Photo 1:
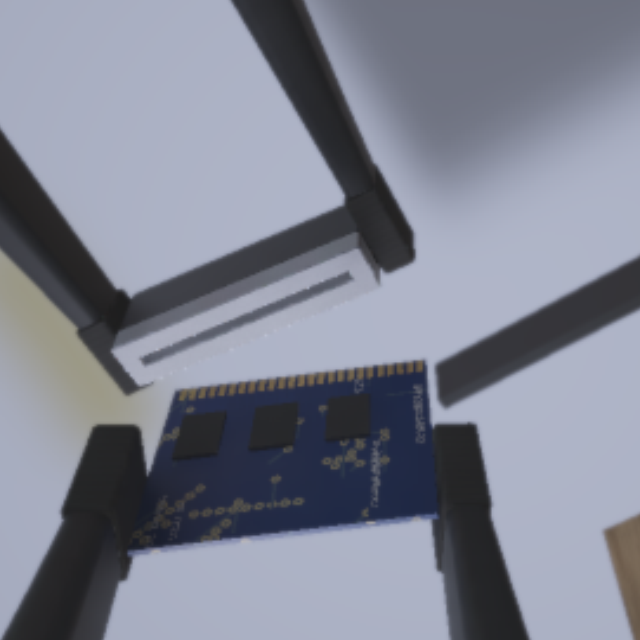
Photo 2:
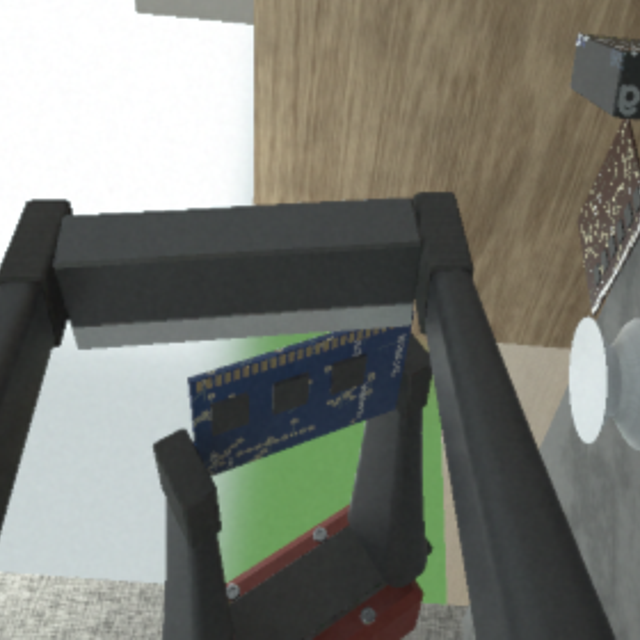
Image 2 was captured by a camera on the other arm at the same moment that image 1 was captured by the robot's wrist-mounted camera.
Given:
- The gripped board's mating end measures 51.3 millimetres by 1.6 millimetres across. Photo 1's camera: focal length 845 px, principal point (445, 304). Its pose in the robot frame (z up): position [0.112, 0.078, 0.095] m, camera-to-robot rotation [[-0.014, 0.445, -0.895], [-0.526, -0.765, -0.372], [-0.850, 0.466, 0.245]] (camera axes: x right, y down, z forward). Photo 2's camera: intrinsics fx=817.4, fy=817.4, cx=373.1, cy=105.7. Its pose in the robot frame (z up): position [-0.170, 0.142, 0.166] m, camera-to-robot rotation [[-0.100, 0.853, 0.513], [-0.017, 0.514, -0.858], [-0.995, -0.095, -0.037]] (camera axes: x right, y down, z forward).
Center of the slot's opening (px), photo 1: (245, 319)
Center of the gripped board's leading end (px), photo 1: (301, 377)
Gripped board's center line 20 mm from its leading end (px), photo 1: (293, 444)
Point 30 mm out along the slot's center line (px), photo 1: (229, 406)
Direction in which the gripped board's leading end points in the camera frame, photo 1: [-0.07, -0.55, 0.83]
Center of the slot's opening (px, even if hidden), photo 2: (248, 312)
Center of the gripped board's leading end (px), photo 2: (306, 342)
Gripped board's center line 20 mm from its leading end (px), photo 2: (303, 393)
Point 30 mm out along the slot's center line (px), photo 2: (253, 397)
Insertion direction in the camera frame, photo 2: [0.06, -0.77, -0.64]
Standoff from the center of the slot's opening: 20.5 mm
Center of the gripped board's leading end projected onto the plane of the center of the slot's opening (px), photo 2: (307, 282)
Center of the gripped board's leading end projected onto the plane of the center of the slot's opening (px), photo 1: (305, 320)

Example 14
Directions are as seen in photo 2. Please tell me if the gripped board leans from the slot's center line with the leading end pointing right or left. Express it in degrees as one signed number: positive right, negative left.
2

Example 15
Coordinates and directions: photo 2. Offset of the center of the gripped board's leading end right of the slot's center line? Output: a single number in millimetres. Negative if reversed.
11.6

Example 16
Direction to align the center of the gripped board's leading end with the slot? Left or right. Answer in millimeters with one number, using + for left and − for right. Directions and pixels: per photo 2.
11.6

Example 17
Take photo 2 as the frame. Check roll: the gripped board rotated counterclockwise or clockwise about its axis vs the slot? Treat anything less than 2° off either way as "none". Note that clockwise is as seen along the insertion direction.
Clockwise

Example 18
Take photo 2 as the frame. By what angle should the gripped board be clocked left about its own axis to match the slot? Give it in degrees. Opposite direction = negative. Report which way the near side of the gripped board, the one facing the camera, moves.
17

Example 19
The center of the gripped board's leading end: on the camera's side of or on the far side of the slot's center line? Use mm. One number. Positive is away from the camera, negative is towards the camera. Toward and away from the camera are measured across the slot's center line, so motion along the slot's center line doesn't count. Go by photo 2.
6.4

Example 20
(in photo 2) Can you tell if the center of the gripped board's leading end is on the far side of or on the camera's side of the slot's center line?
Far side

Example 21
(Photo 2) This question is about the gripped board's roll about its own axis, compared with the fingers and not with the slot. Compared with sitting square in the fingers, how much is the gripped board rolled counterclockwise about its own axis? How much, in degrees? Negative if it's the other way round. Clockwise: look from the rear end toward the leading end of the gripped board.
10
